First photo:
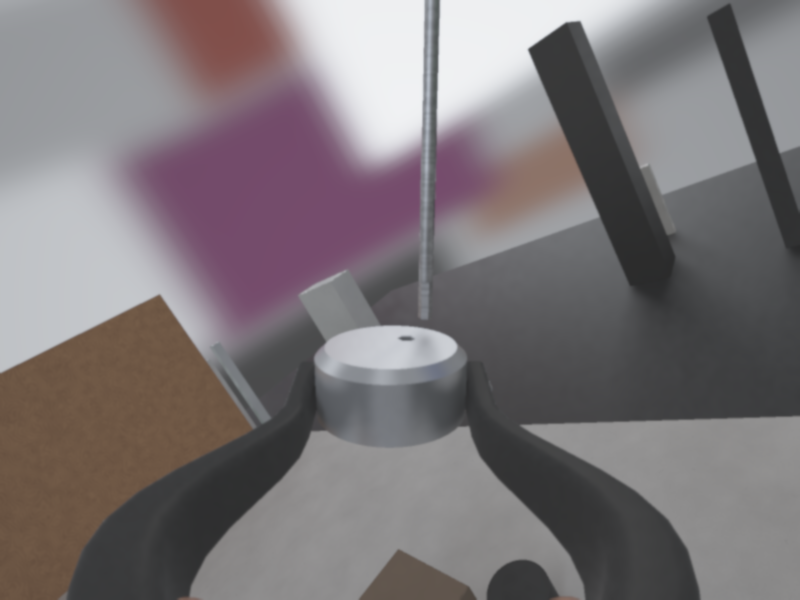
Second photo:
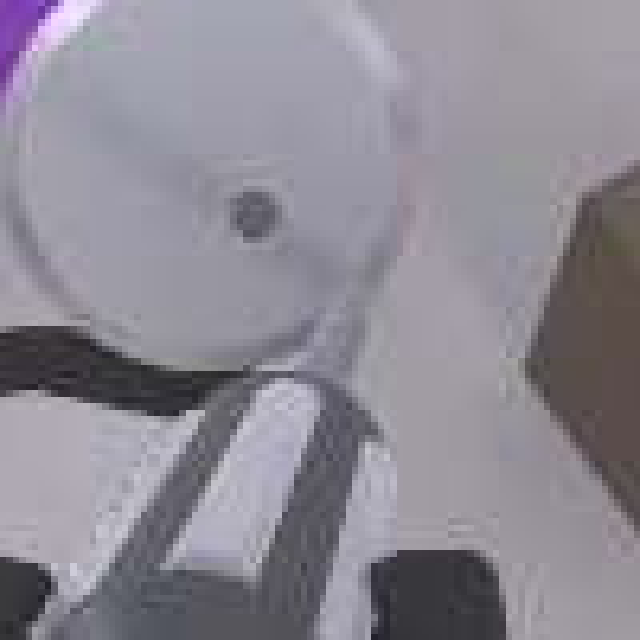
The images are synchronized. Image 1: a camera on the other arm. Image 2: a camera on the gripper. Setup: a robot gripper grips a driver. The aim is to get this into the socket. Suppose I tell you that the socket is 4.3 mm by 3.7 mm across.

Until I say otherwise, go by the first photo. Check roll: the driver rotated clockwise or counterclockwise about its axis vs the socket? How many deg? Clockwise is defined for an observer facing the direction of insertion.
Unclear from this view: somewhere between 22° clockwise and 12° counterclockwise. A closer look or another angle would help.
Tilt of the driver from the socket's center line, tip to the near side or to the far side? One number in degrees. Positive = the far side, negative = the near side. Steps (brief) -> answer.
If it were straight, the driver would be seen about 75° from end-on
It's seen about 72° from end-on
Its back end leans 75 - 72 = 3° to the near side, so its tip points to the far side
Answer: +3
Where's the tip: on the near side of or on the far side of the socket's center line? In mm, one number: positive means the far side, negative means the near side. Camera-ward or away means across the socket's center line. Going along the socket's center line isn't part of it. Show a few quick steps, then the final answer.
Tip at (425, 318), socket at (406, 338)
Gap along the axis ≈ 2.6 mm
Pushed straight in, it lands at (424, 327)
Its miss has a component of 10.7 px to the far side
Scale that way ≈ 1.16 px/mm
Offset = 10.7 / 1.16 = 9.2 mm
Answer: +9.2
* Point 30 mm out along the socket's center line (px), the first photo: (407, 212)
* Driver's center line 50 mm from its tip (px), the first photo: (429, 113)
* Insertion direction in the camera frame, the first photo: [0.00, 0.98, 0.22]
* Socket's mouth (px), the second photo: (255, 216)
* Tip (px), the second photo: (354, 297)
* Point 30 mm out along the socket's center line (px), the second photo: (239, 249)
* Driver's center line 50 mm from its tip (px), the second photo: (320, 384)
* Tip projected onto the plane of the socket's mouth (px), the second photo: (354, 293)
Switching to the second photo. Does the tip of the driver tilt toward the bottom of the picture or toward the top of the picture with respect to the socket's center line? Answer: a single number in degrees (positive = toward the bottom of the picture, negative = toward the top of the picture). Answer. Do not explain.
0
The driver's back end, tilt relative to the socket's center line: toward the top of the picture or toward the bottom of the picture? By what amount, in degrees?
0°
